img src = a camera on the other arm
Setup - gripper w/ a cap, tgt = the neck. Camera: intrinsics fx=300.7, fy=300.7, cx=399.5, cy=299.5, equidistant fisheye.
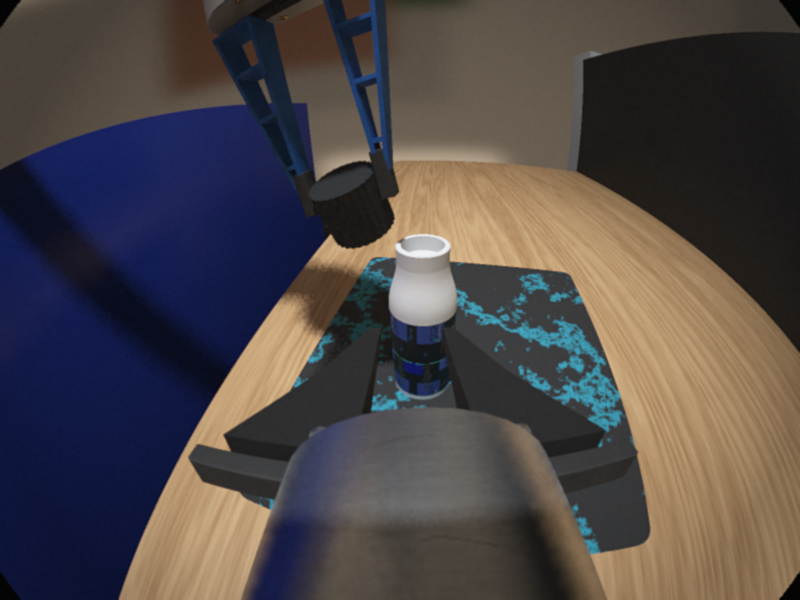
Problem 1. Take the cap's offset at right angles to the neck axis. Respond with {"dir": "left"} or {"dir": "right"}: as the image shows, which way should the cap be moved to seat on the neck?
{"dir": "right"}
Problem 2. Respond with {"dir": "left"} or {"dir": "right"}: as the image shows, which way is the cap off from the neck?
{"dir": "left"}
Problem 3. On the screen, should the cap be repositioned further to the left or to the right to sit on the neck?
It should be repositioned further to the right.
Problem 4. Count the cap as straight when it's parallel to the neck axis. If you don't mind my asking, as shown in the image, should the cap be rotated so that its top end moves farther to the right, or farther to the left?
Its top end should move 16° farther to the right.
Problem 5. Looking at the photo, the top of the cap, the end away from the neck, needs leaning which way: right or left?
right
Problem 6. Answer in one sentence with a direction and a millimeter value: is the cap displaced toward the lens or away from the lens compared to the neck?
It is displaced 14.2 mm away from the lens.
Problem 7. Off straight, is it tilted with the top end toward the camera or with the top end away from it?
Top toward
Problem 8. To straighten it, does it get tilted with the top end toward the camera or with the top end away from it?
Top away
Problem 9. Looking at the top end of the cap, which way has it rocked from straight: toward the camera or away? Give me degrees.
Toward the camera, 16°
